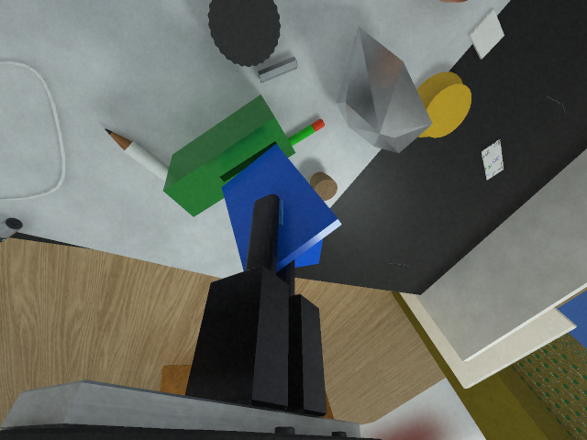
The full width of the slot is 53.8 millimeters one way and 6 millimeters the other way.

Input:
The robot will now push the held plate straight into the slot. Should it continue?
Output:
Not yet. Swing the held plate's back end 6 deg to the left, pivoting on its tip. Twist it 4 deg clockwise, as seen from its back end. Shift the held plate 2.8 mm away from the viewer. Then guide it straight in.
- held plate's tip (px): (250, 167)
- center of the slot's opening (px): (249, 162)
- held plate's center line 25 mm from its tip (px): (258, 183)
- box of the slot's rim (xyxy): [219, 141, 278, 182]
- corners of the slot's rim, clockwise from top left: (219, 177), (275, 141), (278, 147), (224, 182)
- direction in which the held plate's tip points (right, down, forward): [-0.33, -0.57, 0.75]
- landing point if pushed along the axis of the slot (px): (248, 159)
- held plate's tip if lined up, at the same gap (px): (251, 171)
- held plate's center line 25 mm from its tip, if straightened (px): (254, 184)
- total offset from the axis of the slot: 2.8 mm
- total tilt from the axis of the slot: 6 deg
